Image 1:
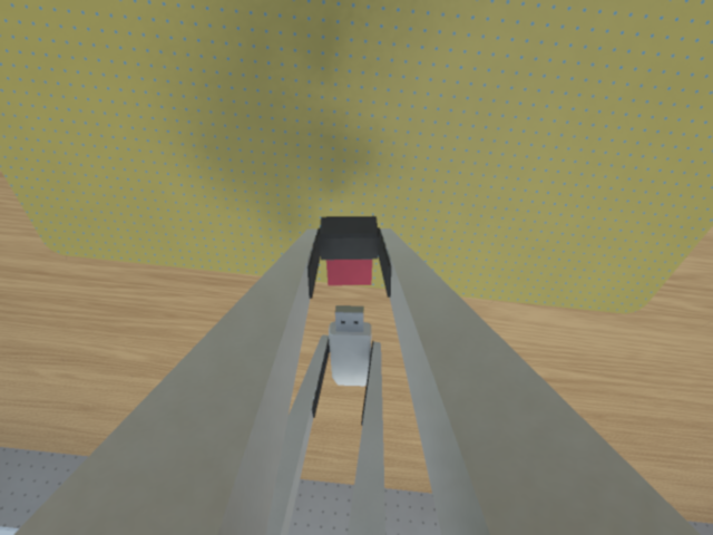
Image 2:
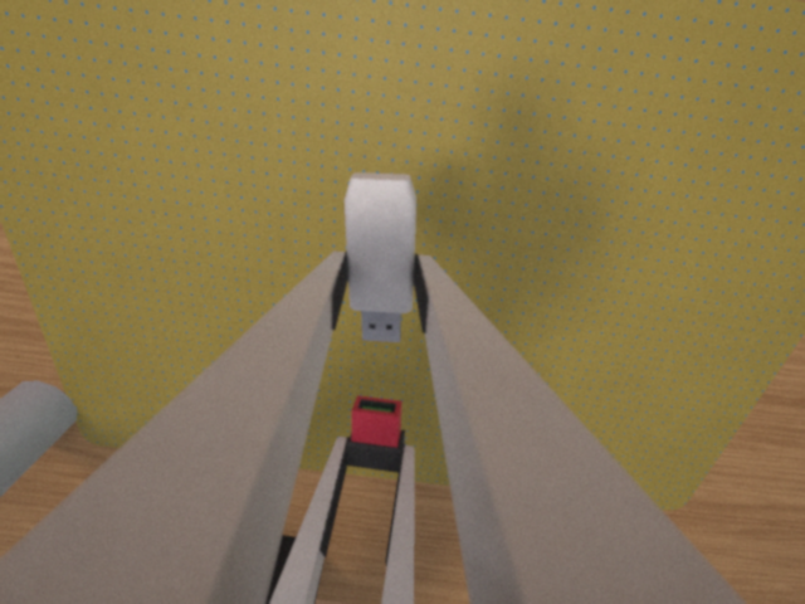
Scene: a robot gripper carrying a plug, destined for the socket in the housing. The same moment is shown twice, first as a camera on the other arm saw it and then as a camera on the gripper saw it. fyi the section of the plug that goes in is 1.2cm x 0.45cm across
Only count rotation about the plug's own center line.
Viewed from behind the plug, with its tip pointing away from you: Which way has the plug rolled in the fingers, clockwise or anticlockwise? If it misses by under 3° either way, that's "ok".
clockwise

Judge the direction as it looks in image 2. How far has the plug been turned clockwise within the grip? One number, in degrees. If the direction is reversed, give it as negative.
+6
